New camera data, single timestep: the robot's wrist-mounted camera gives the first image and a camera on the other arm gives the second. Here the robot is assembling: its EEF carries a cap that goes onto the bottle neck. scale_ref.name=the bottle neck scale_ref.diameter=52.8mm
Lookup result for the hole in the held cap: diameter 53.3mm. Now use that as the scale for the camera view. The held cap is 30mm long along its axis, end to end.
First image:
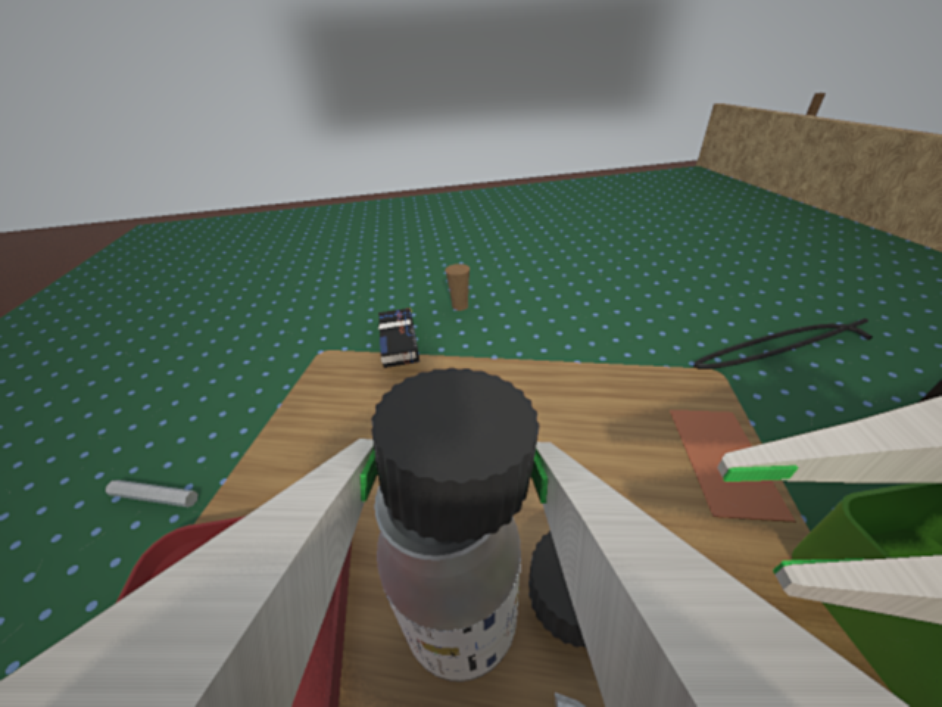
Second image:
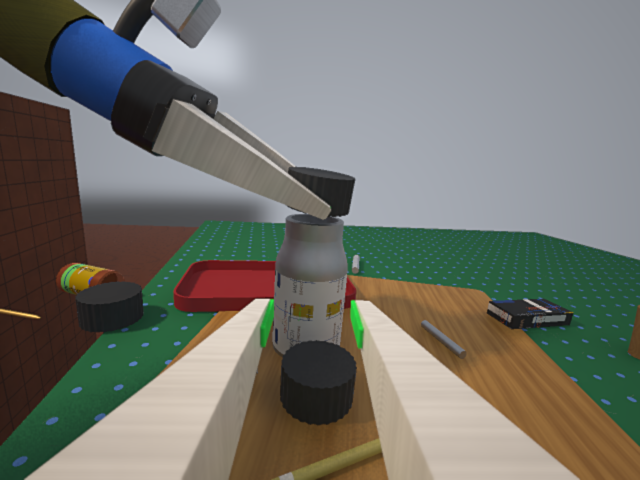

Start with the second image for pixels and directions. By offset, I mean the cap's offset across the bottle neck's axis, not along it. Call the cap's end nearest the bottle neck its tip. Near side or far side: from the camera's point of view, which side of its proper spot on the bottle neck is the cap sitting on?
Near side

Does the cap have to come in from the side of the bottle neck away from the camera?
No

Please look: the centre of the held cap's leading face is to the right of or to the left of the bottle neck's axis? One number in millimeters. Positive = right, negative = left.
1

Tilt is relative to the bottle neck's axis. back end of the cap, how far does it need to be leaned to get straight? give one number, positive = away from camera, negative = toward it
+5°

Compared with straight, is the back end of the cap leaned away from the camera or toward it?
Toward the camera

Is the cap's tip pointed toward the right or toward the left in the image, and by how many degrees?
Toward the left, 5°
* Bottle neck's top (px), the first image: (439, 492)
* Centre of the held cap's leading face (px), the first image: (454, 473)
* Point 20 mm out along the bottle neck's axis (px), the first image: (434, 461)
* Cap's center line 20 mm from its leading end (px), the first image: (455, 436)
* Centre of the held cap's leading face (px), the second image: (316, 207)
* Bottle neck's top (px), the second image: (314, 218)
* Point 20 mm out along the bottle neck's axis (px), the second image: (316, 196)
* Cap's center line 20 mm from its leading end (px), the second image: (320, 184)
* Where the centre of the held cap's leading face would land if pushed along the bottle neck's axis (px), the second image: (315, 220)
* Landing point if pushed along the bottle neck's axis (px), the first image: (456, 490)

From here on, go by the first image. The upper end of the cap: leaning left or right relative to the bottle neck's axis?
Right

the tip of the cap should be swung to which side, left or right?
right
